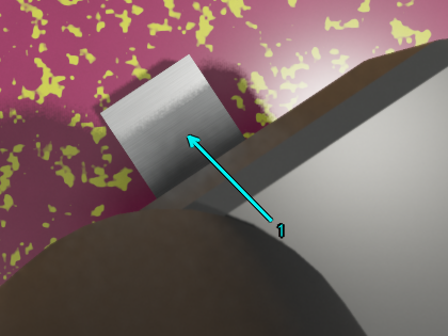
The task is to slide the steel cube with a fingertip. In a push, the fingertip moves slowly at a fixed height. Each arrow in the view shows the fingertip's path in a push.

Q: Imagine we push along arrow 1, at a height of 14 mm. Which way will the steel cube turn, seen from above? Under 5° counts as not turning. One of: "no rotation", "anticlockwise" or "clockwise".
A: no rotation
